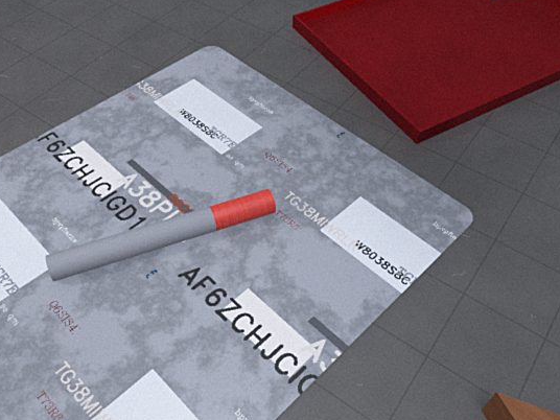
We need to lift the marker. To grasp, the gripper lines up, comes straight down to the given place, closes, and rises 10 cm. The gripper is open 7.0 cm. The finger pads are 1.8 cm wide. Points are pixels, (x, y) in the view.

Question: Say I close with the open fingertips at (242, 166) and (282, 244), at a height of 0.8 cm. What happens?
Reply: It's held firmly, and lifts cleanly.
